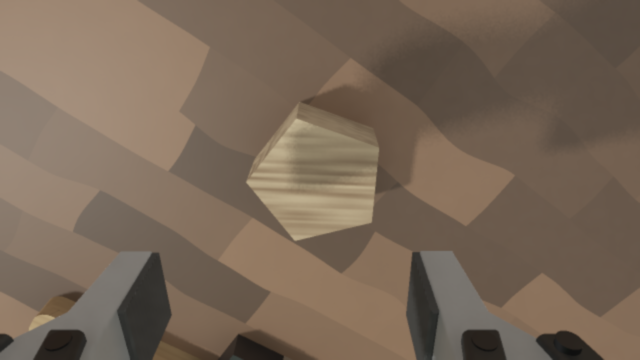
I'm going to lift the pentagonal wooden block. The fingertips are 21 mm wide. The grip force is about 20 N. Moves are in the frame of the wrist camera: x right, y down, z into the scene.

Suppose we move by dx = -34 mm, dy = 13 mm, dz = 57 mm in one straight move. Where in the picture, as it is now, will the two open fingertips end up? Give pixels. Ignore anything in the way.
(129, 282) and (291, 282)

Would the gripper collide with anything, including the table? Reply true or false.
false
